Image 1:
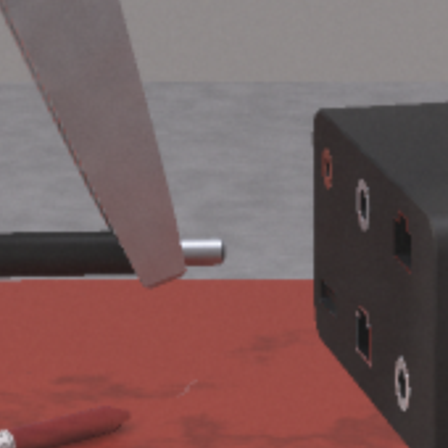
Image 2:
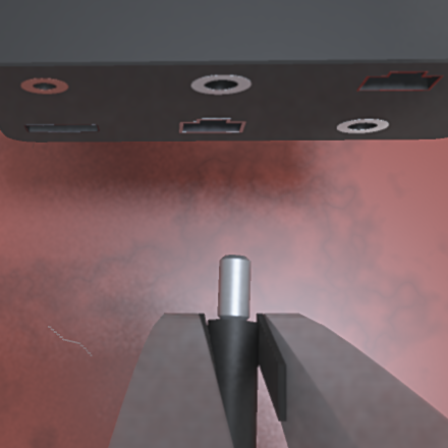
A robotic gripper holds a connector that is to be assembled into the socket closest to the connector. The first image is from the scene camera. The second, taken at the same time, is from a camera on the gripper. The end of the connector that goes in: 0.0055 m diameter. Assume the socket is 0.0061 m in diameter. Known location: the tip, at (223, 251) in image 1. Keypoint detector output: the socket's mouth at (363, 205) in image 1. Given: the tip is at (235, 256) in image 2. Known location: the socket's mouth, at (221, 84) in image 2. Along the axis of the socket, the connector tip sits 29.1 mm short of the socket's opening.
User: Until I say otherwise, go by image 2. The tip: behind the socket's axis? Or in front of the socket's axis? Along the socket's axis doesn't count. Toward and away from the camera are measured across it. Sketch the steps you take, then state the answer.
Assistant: Image 2: tip at (235, 256), socket at (221, 84)
Image 1: tip at (223, 251), socket at (363, 205)
Let g be the gap along the axis, d the offset away from image 2's camera, and s the offset to the right in image 2
s ≈ 1.5 mm
In image 2 it looks 29.9 mm out along the axis: 0.95 g + 0.31 d = 29.9
In image 1 it looks 7.5 mm across the axis (down is positive): 0.98 d + 0.18 s = 7.5
Solving: g = 29.1 mm, d = 7.4 mm
=> Behind

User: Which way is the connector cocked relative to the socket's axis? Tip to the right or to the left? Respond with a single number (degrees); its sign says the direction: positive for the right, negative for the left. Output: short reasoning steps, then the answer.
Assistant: Tip at (235, 256)
20 mm back along its center line: (231, 377)
If it were straight, that would be at (239, 377)
The difference has a component of 8.0 px to the left
At about 6.04 px/mm, that's 8.0 / 6.04 = 1.3 mm
Its rear end leans asin(1.3 / 20) = 4° that way, so its tip points to the right
=> 4
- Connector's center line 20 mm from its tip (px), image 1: (122, 253)
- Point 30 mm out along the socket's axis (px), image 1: (216, 214)
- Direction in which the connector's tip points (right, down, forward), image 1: [0.97, -0.03, 0.22]
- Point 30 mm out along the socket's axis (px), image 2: (226, 257)
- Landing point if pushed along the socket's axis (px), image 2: (230, 96)
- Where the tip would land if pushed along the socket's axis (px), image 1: (365, 242)
